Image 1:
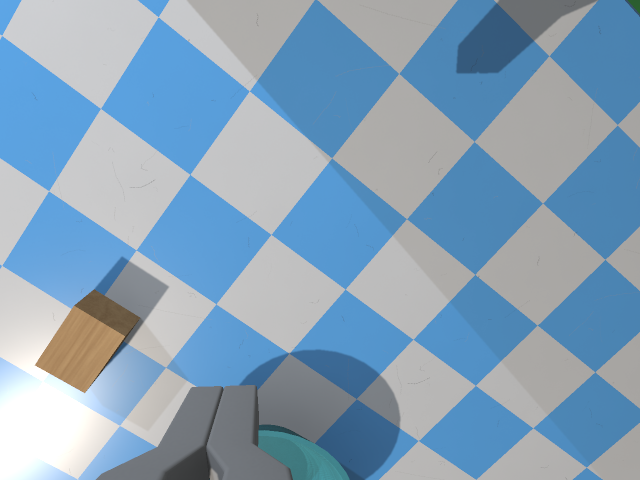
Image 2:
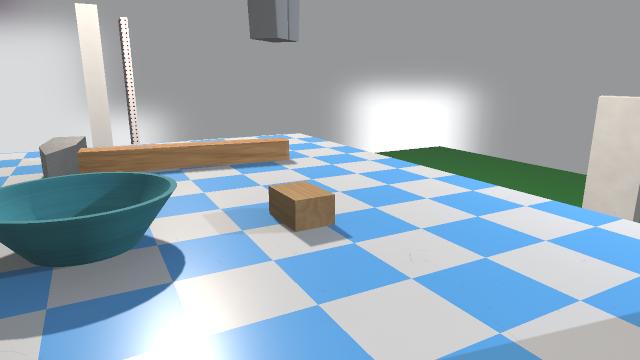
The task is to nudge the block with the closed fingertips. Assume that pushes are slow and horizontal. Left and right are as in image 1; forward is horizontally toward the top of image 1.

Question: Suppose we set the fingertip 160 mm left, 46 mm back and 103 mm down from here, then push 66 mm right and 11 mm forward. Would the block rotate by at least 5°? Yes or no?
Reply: Yes
